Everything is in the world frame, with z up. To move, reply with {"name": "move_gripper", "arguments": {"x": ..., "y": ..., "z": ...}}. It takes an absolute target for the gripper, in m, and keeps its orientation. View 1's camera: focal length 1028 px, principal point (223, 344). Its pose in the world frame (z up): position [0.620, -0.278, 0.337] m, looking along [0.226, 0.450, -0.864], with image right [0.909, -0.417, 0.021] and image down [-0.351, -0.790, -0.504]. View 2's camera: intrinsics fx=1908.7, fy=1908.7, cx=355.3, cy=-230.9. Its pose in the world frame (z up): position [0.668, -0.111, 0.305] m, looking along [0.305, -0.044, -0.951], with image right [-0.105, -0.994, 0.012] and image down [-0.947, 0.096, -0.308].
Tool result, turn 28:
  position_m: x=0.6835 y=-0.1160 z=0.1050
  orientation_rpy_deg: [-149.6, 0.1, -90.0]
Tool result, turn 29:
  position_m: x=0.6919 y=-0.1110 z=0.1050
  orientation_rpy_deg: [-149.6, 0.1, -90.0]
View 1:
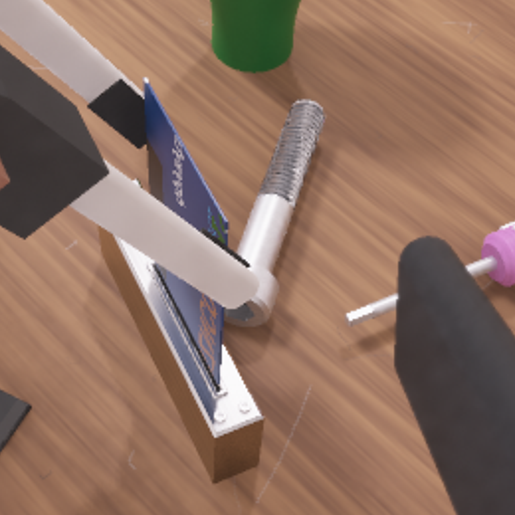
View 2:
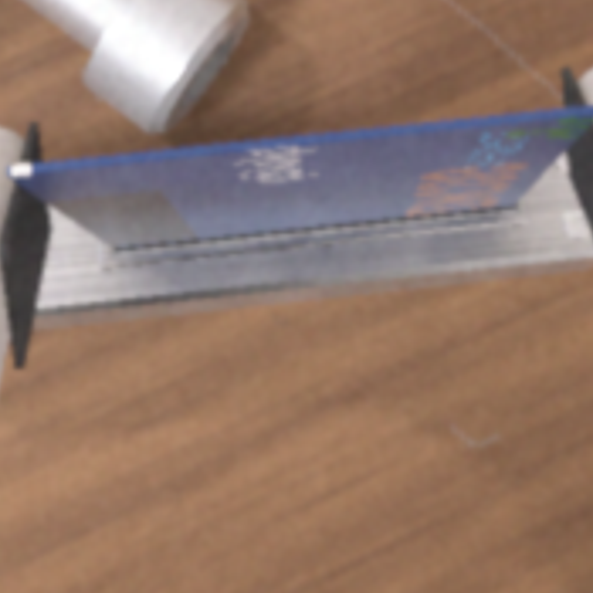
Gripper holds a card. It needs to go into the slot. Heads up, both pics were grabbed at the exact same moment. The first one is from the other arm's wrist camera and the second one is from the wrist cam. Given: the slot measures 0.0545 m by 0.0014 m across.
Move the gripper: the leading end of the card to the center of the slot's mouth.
{"name": "move_gripper", "arguments": {"x": 0.6919, "y": -0.1110, "z": 0.1017}}
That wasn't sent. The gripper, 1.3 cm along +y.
{"name": "move_gripper", "arguments": {"x": 0.6919, "y": -0.0980, "z": 0.1050}}
